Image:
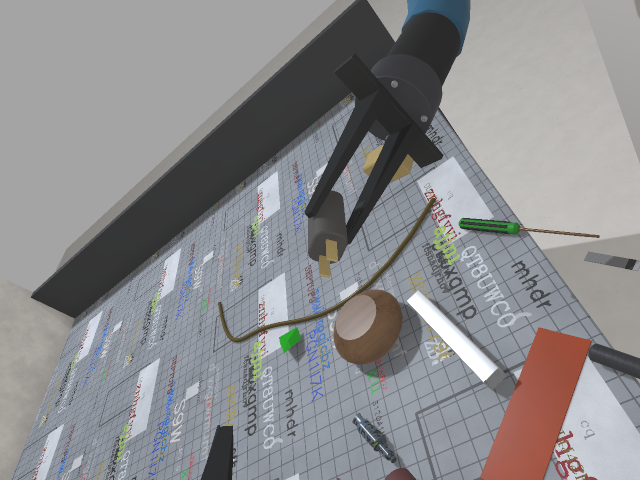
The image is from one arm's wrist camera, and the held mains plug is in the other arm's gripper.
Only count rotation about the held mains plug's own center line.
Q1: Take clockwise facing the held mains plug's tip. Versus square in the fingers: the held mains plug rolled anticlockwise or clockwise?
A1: anticlockwise
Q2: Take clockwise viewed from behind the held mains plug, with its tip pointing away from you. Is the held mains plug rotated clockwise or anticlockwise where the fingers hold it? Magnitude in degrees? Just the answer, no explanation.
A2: clockwise, 27°
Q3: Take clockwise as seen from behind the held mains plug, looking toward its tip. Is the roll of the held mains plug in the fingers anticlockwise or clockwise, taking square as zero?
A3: clockwise
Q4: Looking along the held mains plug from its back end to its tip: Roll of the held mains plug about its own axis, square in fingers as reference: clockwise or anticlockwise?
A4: clockwise
